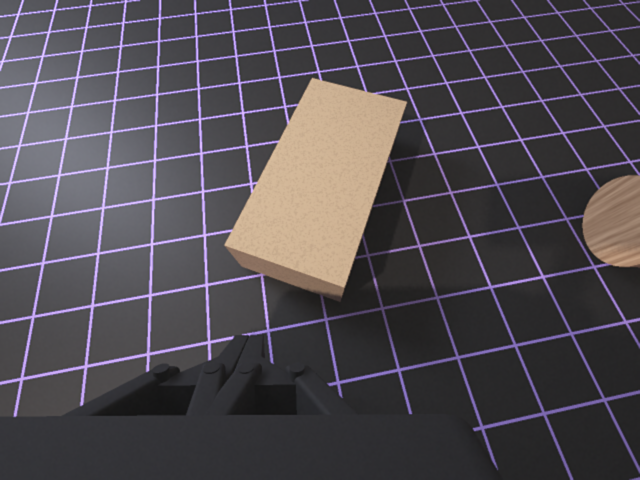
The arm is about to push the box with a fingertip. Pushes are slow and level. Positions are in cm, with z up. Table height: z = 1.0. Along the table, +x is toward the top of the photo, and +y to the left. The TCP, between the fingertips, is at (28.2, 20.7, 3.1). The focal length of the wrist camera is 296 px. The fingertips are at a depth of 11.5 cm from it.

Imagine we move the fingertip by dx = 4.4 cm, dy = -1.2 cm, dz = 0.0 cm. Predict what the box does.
It slides along with almost no turn.

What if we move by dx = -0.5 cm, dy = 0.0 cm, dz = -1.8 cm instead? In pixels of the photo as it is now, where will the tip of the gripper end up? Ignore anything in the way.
(259, 374)

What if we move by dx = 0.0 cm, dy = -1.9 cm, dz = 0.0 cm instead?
(300, 361)

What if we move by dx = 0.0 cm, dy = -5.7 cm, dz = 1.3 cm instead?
(407, 361)

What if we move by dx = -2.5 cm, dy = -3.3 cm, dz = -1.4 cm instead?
(337, 430)

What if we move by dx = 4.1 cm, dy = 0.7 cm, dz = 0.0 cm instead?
(244, 260)
